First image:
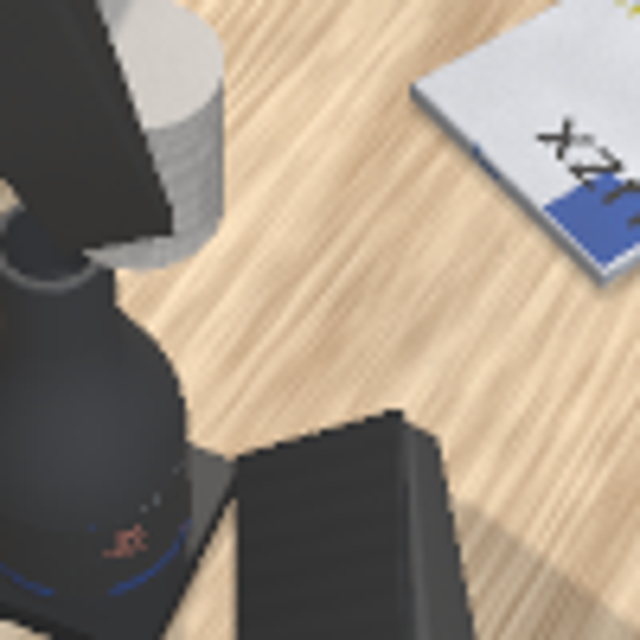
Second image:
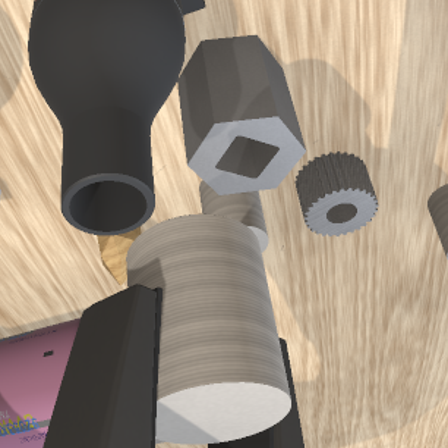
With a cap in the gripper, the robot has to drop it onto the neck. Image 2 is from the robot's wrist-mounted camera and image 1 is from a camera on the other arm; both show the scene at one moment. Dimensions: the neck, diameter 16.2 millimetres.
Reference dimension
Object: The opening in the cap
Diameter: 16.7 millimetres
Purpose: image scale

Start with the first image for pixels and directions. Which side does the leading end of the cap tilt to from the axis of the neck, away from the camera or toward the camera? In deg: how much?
0°

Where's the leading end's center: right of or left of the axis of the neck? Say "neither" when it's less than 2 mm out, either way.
right

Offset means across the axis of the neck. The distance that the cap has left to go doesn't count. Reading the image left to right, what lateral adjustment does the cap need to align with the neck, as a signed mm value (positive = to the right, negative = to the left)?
-11.7 mm

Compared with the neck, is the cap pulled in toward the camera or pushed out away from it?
Pulled in

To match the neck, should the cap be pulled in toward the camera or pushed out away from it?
Pushed out
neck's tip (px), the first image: (51, 240)
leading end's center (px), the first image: (141, 205)
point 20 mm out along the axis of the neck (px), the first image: (38, 141)
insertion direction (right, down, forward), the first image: [-0.04, 0.59, 0.80]
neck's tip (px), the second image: (108, 207)
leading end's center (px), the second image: (193, 256)
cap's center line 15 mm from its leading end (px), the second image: (205, 343)
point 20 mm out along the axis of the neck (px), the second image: (112, 308)
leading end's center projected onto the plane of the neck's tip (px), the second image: (184, 182)
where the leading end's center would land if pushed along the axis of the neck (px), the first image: (145, 276)

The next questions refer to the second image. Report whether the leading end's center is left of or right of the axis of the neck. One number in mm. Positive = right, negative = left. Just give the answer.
13.0

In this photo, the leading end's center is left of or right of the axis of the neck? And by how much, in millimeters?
13.0 mm right
